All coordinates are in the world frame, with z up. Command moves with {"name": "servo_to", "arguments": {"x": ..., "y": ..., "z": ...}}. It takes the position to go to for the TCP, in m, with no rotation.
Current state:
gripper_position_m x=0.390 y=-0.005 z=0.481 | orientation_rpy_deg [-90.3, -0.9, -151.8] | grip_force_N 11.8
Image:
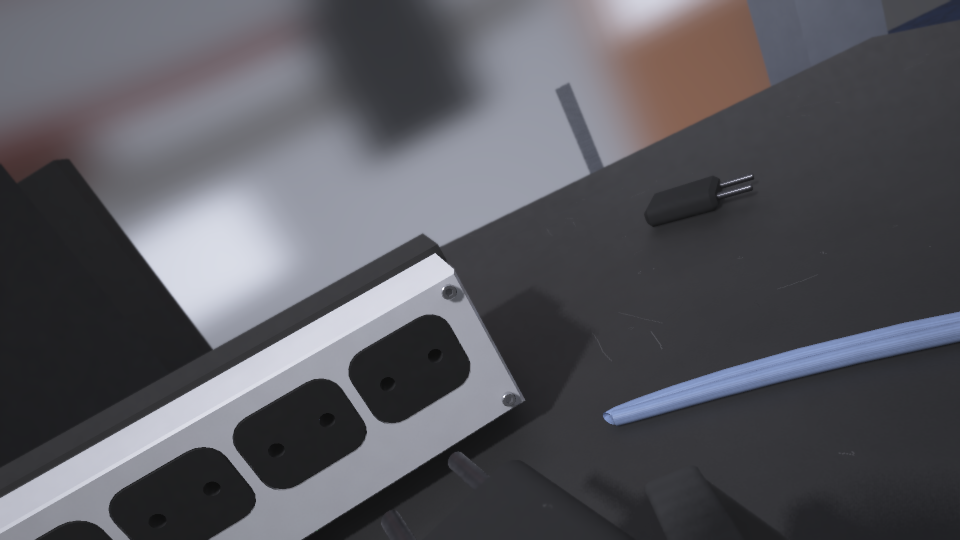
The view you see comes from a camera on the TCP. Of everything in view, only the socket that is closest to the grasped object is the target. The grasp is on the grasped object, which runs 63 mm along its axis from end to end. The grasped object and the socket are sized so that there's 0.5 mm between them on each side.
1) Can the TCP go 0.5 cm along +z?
{"name": "servo_to", "arguments": {"x": 0.390, "y": -0.005, "z": 0.486}}
